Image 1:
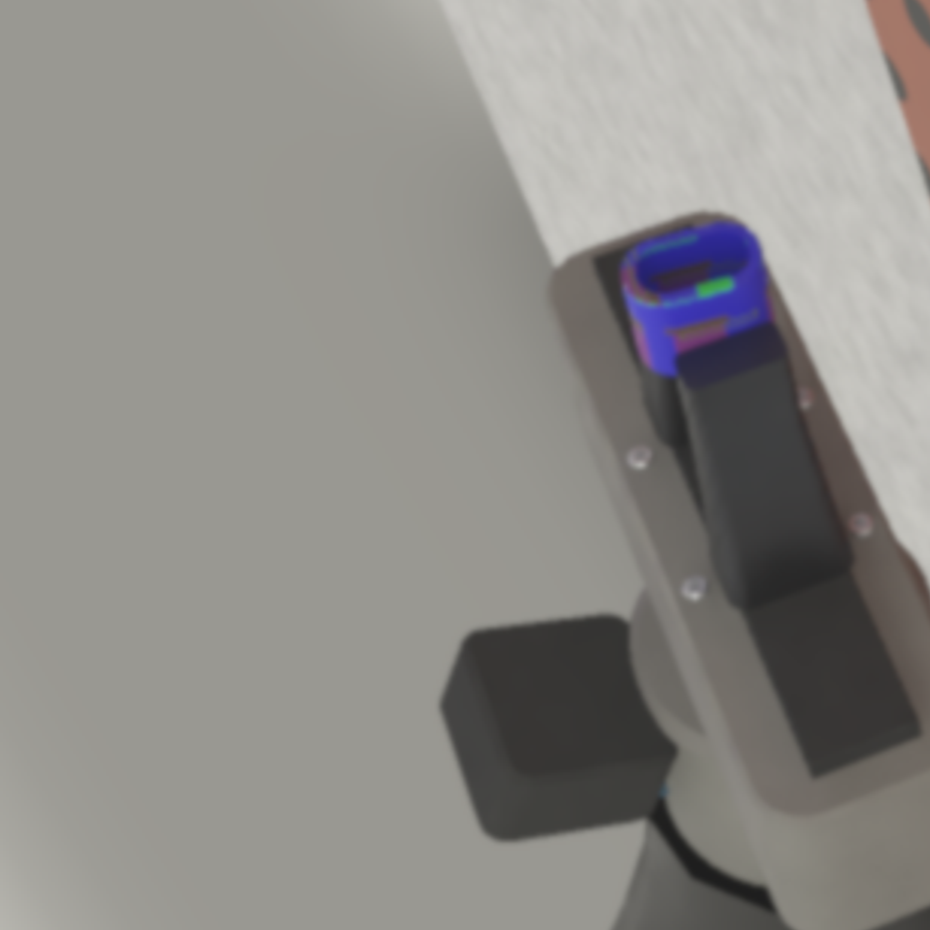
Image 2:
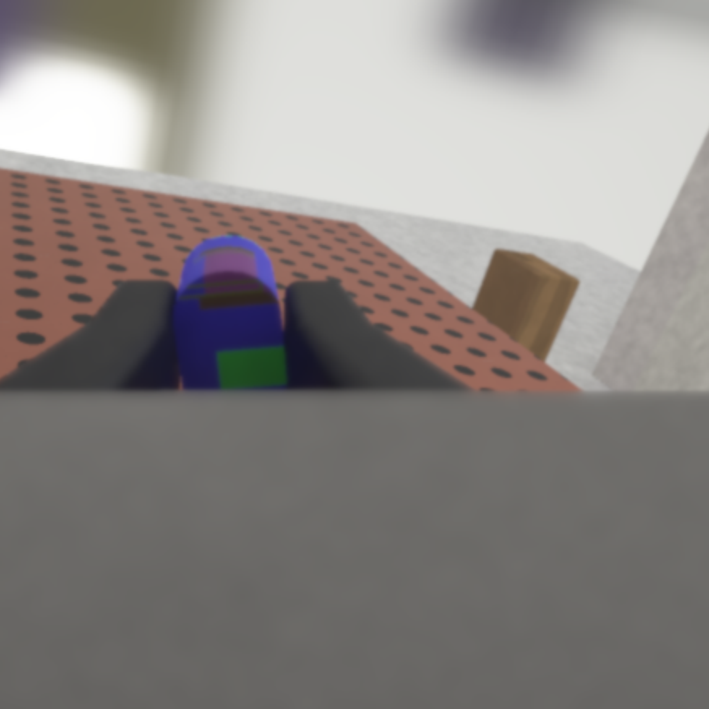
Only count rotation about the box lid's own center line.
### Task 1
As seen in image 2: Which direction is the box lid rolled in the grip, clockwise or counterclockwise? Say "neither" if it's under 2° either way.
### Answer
counterclockwise
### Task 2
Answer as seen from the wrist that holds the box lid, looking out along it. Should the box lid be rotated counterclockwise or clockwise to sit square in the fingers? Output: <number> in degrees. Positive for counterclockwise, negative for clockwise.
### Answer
-5
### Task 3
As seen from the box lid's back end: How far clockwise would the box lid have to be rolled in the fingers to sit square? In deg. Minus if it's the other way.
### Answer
5
